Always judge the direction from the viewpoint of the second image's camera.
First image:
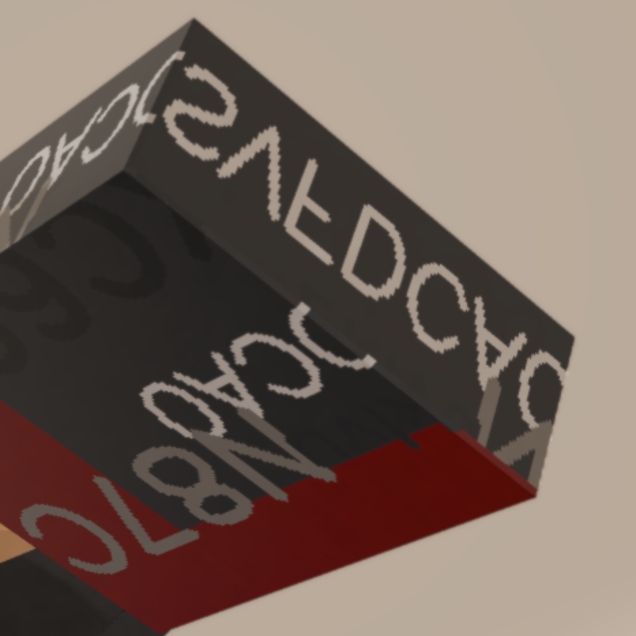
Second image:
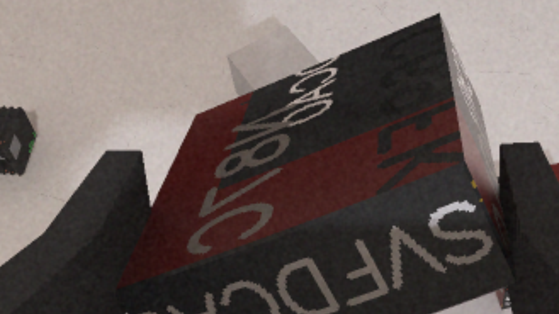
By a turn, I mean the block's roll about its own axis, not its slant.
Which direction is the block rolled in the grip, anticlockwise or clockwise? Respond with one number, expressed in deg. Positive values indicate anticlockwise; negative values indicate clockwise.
+22
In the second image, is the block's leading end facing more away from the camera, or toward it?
Away
